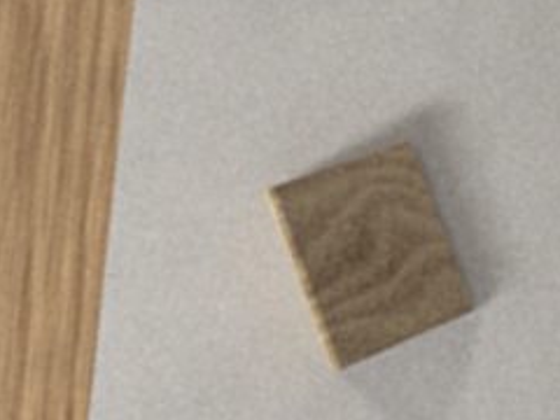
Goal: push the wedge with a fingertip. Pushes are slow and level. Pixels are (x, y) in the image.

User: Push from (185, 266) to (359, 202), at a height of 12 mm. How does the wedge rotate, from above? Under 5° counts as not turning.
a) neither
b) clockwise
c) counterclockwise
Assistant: b
